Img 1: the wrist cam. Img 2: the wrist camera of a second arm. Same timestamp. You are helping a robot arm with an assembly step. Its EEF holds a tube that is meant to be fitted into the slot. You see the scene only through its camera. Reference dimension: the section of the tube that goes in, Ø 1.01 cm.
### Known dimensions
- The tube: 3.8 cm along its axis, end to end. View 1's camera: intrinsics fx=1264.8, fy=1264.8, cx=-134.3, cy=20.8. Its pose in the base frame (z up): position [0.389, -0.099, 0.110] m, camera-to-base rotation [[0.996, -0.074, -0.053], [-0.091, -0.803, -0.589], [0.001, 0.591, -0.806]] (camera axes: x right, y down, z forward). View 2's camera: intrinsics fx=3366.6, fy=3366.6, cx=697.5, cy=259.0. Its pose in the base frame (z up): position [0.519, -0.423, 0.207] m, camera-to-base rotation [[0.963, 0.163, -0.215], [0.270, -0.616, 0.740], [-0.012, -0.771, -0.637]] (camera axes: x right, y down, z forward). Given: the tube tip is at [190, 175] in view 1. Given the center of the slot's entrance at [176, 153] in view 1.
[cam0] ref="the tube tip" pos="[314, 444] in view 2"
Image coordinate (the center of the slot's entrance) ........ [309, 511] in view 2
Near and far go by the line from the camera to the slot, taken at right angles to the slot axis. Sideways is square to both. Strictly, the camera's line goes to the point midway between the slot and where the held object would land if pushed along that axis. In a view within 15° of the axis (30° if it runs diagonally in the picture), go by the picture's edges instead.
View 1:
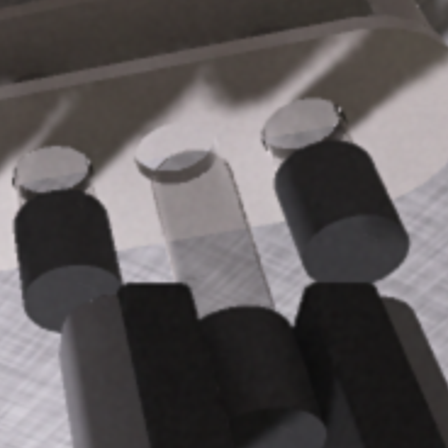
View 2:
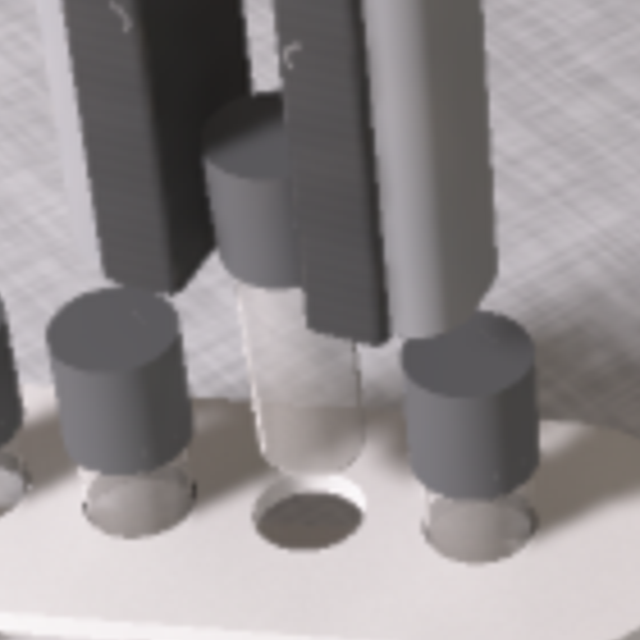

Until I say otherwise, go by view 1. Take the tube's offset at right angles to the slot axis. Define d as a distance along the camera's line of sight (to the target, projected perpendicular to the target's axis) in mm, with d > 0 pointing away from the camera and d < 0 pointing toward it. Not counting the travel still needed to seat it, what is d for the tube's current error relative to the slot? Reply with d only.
-2.2

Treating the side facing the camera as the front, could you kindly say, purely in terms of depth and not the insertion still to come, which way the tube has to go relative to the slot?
Toward the back

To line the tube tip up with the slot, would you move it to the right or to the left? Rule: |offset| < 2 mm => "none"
none

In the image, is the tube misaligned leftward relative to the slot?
No

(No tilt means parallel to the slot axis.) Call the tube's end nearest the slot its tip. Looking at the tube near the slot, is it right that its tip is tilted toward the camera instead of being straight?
Yes
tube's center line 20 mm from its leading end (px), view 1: [226, 303]
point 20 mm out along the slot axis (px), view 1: [210, 269]
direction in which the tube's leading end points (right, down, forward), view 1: [-0.01, -0.63, 0.78]
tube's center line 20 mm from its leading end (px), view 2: [292, 285]
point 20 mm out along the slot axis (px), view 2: [290, 351]
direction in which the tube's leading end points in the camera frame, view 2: [0.02, 0.74, 0.67]
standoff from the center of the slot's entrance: 6.5 mm
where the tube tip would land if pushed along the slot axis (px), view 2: [320, 495]
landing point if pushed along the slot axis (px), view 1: [179, 140]
